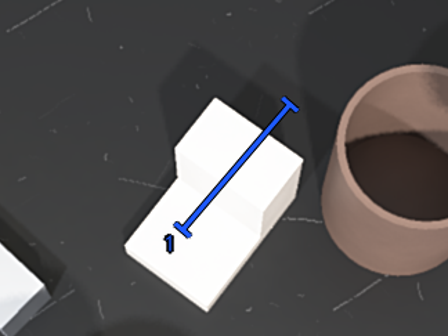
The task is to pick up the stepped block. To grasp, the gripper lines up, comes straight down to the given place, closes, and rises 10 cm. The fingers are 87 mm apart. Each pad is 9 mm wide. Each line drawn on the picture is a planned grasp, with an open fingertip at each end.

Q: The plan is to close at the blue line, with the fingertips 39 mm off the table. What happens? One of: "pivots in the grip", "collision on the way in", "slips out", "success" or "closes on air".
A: success
